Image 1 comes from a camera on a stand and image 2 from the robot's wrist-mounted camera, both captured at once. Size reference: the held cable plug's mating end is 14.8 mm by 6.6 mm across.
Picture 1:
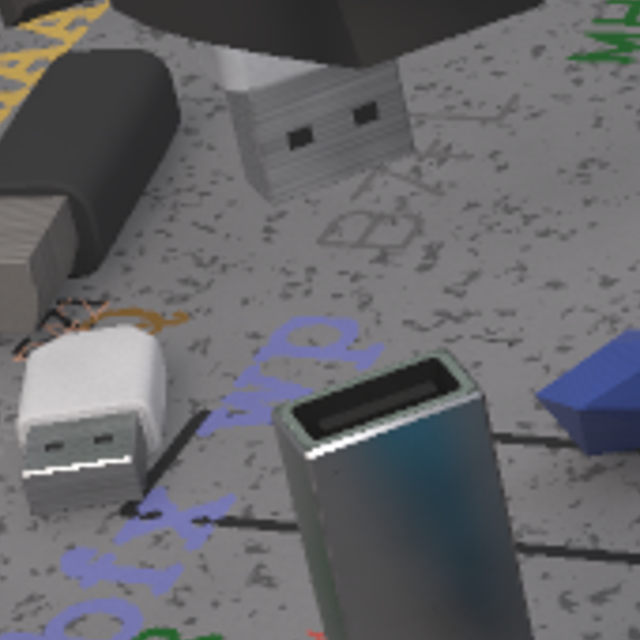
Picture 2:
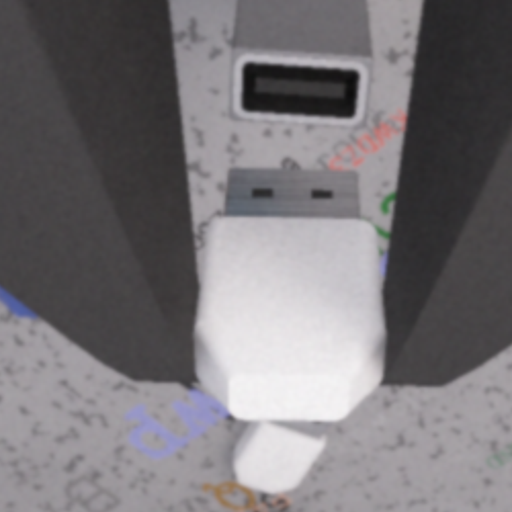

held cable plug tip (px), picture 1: x=331, y=167
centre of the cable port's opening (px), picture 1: x=376, y=398
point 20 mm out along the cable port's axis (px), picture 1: x=335, y=216
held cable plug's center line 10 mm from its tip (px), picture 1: x=309, y=69
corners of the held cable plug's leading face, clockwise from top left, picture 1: x=244, y=180, x=389, y=127, x=418, y=153, x=271, y=208
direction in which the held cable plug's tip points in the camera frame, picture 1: [0.14, 0.77, 0.62]
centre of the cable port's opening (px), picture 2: x=300, y=90
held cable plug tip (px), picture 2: x=292, y=192
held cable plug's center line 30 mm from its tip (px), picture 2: x=289, y=360
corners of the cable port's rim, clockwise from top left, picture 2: x=242, y=60, x=361, y=69, x=355, y=119, x=240, y=111
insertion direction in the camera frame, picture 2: [-0.01, -0.62, 0.78]
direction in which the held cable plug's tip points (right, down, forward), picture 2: [-0.01, -0.62, 0.78]
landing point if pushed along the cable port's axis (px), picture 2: x=294, y=93
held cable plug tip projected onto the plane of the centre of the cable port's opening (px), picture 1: x=381, y=394
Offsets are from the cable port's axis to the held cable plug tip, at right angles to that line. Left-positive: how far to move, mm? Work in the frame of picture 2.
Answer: -0.8 mm
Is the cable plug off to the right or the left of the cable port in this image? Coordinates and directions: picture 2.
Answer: The left
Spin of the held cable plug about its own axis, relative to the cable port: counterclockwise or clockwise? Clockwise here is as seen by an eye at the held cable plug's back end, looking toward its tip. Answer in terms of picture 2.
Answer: counterclockwise
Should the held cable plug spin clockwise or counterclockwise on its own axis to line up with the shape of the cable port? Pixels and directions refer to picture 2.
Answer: clockwise
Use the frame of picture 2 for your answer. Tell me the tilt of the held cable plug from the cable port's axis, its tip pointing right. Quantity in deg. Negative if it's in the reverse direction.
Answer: 0
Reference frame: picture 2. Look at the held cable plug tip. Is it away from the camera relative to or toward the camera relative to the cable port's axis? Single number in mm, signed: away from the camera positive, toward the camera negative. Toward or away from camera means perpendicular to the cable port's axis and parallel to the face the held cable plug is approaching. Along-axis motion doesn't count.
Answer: 0.4
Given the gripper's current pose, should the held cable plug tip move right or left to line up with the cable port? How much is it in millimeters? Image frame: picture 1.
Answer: left, 0.6 mm
